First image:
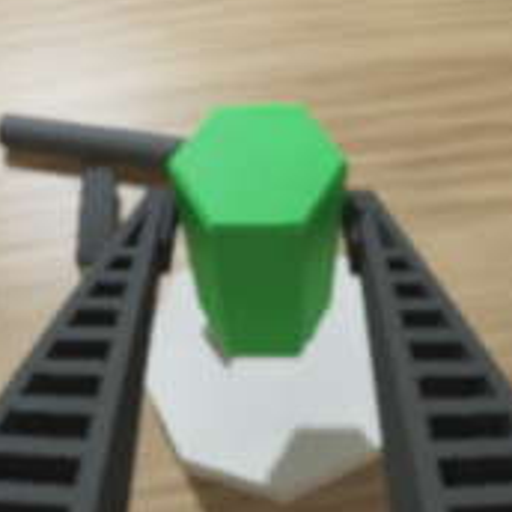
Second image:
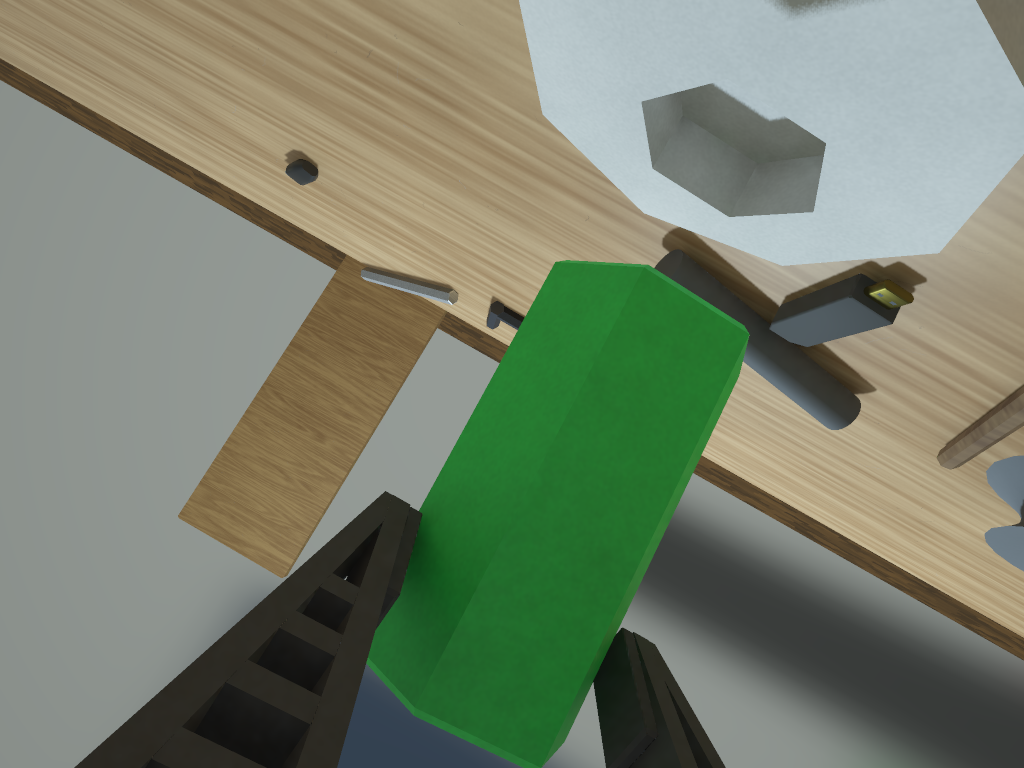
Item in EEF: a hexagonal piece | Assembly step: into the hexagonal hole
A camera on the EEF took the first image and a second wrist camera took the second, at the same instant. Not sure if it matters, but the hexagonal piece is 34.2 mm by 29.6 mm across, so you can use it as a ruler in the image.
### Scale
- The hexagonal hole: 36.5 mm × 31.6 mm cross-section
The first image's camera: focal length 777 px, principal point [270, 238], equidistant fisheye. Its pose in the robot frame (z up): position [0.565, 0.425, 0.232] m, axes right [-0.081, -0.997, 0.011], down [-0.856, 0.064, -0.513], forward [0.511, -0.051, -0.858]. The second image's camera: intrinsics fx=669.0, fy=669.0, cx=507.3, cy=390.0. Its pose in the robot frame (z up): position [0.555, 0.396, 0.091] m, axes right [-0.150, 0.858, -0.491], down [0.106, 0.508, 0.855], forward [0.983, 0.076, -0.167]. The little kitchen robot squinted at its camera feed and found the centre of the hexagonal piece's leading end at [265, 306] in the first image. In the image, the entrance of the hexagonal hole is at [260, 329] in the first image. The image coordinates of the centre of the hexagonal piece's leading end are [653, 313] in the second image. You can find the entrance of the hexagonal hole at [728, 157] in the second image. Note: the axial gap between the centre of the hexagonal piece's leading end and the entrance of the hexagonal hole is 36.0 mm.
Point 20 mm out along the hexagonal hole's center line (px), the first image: [259, 300]
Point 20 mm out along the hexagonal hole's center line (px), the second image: [677, 250]
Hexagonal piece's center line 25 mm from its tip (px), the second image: [579, 458]
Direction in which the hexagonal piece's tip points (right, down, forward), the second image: [0.47, -0.87, 0.17]
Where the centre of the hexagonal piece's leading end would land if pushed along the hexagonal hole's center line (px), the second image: [754, 128]
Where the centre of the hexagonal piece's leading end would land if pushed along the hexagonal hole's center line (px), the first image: [264, 359]

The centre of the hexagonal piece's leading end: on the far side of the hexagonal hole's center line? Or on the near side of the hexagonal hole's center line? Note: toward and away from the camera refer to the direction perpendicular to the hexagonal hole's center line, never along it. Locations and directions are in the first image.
Near side

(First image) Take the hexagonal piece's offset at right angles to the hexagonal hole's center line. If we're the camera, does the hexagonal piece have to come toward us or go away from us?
away from us

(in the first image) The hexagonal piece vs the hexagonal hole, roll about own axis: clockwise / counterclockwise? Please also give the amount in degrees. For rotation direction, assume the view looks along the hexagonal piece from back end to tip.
5° clockwise

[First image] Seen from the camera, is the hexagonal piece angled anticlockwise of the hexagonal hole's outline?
No

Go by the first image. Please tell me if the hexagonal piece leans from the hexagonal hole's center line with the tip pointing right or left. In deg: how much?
1° right

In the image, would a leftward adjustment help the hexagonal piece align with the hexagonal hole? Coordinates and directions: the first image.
Yes

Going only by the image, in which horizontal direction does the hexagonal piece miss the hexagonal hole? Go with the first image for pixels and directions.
Rightward

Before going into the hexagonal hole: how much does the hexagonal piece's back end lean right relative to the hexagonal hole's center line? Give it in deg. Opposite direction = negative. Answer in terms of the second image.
1

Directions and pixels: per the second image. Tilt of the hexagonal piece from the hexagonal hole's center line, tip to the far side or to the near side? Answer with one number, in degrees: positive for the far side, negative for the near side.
0

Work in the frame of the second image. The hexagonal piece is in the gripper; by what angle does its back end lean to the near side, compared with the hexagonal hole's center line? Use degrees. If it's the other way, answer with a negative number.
0
